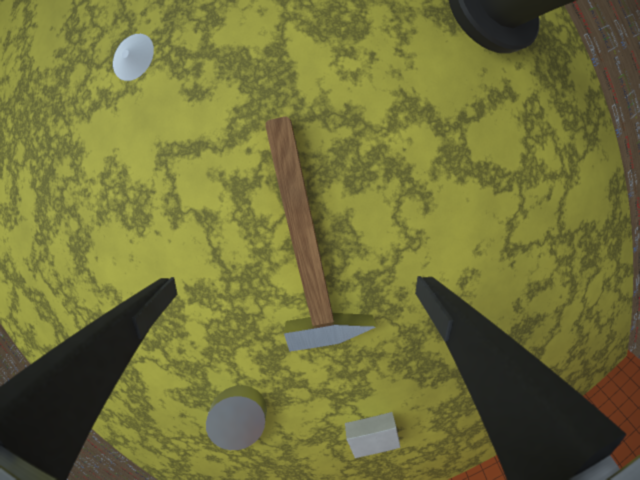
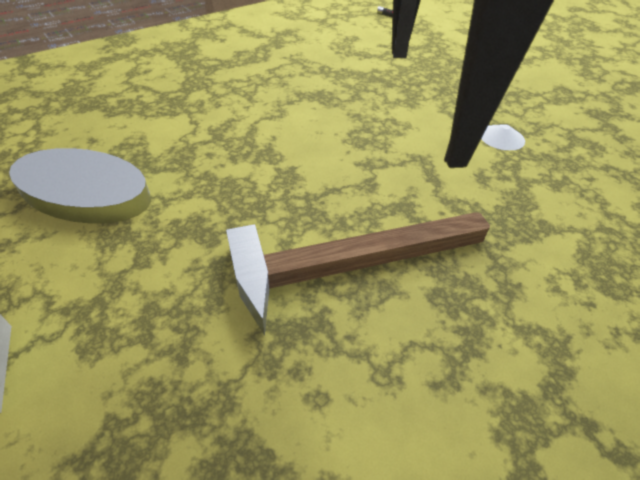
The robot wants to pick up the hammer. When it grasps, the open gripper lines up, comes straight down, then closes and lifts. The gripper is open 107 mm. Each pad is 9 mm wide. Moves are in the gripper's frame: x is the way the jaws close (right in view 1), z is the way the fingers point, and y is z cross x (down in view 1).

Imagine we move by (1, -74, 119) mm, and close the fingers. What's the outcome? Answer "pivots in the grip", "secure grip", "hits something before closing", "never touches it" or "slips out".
pivots in the grip

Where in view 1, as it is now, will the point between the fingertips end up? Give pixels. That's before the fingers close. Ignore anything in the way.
(303, 125)
